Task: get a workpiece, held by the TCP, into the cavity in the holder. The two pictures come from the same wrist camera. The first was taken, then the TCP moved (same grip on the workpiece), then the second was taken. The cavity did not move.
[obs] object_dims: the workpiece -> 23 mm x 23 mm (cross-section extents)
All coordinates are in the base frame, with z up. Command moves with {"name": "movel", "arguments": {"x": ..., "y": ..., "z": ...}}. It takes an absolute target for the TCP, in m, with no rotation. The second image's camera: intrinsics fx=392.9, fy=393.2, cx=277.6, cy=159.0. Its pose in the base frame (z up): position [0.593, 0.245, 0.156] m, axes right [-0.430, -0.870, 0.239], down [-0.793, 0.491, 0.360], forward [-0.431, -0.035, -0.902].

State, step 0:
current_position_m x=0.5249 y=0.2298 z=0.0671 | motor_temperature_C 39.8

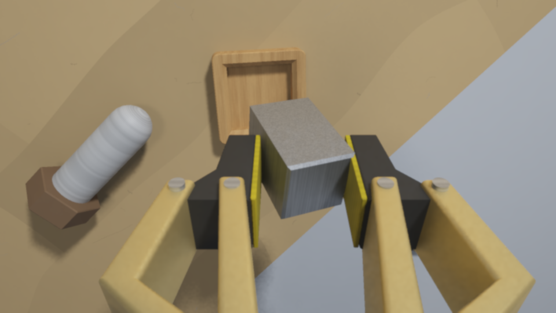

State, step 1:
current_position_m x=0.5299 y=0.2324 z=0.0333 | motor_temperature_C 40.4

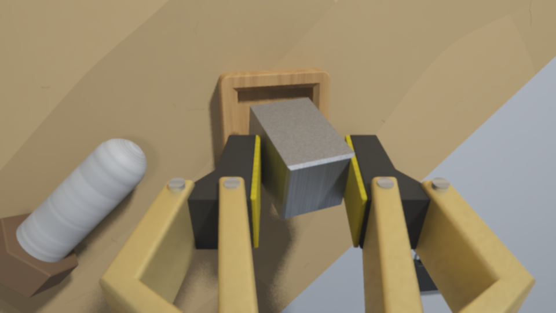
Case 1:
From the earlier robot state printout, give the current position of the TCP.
x=0.5299 y=0.2324 z=0.0333
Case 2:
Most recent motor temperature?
40.4 C
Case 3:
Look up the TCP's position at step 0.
x=0.5249 y=0.2298 z=0.0671
